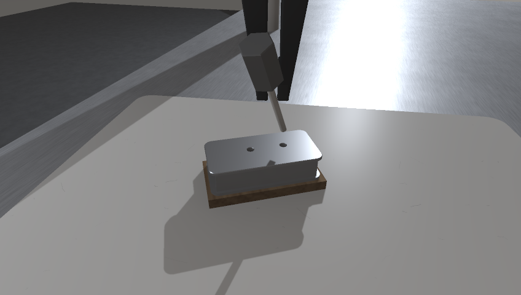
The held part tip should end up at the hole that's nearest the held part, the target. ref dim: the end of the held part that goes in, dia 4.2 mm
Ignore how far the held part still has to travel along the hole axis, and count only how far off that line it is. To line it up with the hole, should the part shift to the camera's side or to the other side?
the camera's side
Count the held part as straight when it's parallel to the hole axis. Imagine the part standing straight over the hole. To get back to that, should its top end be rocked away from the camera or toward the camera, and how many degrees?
Away from the camera, 25 degrees.
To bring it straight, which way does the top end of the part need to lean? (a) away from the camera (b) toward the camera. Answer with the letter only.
a
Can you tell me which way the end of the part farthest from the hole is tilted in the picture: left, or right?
Left
